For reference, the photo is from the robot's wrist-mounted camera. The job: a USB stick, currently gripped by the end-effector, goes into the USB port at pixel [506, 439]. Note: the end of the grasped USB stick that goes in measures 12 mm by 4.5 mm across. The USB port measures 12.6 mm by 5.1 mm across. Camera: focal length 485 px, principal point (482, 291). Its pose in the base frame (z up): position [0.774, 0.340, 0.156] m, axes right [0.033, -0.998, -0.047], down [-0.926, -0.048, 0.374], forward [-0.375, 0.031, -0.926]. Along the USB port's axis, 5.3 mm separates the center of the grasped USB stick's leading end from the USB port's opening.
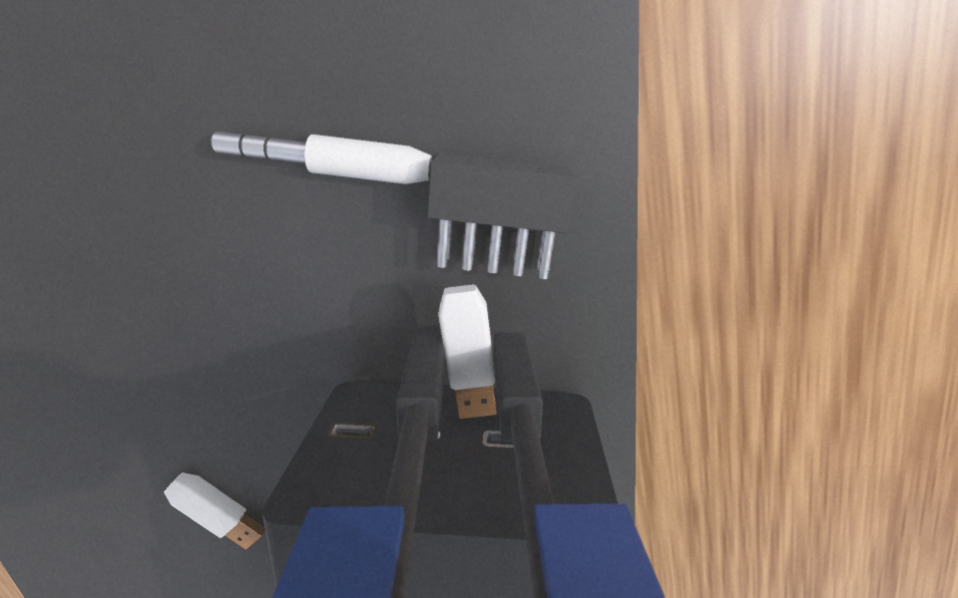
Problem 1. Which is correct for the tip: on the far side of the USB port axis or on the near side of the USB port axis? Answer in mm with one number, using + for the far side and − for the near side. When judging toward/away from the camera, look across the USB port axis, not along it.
5.6

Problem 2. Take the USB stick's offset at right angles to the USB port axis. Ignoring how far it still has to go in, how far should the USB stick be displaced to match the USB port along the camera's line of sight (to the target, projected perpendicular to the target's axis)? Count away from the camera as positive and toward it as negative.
-5.6 mm

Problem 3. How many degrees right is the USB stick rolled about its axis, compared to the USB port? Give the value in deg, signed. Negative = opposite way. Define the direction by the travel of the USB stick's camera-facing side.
4

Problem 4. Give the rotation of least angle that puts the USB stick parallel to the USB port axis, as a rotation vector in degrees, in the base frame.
[0, -1, -9]

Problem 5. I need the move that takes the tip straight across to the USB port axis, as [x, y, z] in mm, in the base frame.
[0.0, -9.6, 5.6]

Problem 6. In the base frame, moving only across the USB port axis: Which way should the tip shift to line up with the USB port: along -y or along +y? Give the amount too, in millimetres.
9.6 mm -y

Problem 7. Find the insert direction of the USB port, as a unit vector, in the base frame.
[-1.00, 0.00, 0.00]

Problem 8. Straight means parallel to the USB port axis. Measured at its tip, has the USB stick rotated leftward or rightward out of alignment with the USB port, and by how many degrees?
Rightward, 9°

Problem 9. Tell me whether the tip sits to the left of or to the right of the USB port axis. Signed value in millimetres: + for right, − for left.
-9.6

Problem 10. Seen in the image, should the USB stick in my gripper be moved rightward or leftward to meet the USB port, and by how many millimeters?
Rightward, 9.6 mm

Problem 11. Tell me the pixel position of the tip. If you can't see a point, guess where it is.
(477, 413)

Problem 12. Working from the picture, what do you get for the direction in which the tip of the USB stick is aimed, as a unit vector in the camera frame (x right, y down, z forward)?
[0.12, 0.93, 0.35]

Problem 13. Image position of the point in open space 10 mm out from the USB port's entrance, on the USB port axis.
(508, 413)

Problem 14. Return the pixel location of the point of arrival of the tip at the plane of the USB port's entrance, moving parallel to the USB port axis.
(477, 426)

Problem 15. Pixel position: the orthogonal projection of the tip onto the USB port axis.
(507, 425)
